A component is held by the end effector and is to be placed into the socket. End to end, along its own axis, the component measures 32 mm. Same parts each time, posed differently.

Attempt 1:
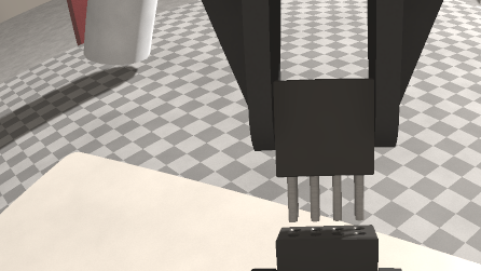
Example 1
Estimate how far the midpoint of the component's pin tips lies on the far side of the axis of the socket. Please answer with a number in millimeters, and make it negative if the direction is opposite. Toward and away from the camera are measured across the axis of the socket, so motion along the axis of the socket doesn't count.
0.0

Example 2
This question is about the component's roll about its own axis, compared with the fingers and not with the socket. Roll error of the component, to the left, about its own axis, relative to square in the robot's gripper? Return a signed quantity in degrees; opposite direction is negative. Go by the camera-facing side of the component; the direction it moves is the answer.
0

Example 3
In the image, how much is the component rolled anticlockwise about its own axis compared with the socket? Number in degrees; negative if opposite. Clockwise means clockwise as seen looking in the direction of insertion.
0

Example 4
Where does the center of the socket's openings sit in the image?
(326, 231)

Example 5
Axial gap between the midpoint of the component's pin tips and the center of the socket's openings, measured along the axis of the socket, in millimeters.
3.2 mm

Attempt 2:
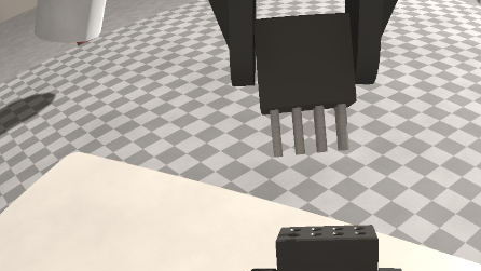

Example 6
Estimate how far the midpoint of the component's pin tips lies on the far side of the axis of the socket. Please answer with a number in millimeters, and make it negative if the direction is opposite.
2.3

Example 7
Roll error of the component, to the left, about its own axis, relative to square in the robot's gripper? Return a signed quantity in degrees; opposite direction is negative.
0

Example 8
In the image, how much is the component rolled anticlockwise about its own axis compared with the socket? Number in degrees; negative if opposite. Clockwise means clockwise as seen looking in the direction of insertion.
7

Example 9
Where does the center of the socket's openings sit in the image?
(326, 231)

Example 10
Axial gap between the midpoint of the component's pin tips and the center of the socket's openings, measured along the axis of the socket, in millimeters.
18.4 mm

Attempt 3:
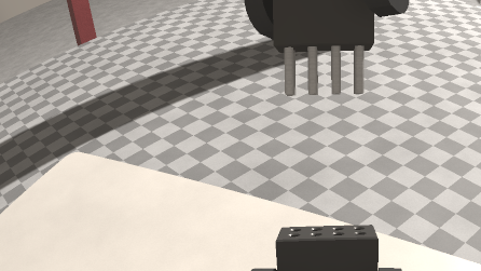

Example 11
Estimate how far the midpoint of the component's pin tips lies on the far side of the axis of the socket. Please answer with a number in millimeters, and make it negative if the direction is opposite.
0.0

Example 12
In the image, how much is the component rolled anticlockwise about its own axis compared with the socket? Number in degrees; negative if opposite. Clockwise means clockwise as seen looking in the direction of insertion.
0

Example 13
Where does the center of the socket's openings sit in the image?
(326, 231)

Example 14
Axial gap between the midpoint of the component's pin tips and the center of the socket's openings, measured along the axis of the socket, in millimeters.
32.0 mm

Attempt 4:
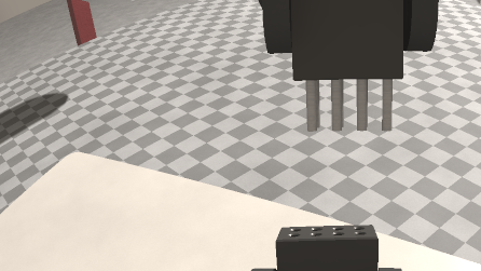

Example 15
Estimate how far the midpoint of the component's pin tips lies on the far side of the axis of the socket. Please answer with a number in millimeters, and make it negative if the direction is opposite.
-8.3

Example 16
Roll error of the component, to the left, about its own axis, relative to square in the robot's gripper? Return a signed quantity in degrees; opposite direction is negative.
7

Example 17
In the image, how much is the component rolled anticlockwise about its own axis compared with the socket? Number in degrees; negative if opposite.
-7

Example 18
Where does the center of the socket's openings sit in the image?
(326, 231)

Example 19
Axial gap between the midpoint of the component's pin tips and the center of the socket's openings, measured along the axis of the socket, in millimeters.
24.2 mm

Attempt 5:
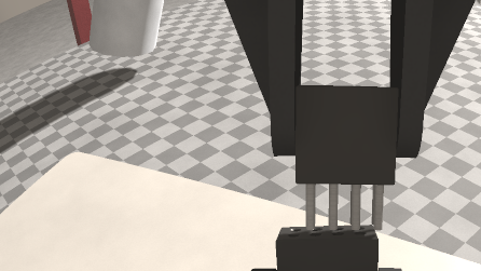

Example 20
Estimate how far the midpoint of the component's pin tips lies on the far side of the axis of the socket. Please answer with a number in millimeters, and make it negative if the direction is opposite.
-1.7

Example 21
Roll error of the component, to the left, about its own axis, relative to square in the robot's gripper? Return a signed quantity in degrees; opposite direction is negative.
0

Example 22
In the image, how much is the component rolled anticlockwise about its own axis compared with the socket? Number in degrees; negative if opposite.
0

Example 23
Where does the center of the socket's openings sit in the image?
(326, 231)

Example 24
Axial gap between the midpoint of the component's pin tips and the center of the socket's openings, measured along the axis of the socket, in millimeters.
1.6 mm

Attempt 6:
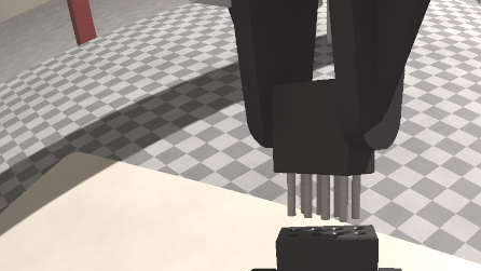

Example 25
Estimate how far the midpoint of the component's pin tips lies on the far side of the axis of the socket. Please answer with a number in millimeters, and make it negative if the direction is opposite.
2.4

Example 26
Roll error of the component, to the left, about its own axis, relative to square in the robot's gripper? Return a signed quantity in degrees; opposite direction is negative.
0

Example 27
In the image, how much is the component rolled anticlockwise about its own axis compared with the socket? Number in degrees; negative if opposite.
-36

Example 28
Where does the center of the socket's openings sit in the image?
(326, 231)

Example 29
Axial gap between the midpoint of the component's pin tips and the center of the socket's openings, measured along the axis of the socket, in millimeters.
3.0 mm
